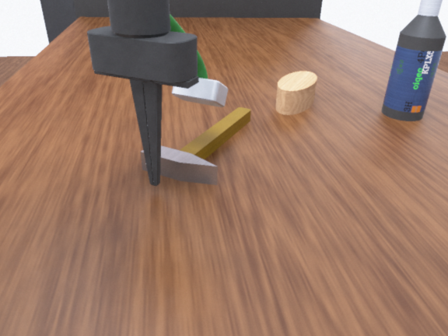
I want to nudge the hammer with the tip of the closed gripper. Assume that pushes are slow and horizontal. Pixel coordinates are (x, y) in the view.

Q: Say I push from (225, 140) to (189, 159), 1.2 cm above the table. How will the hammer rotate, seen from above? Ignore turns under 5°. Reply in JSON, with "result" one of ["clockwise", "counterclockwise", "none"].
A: {"result": "counterclockwise"}
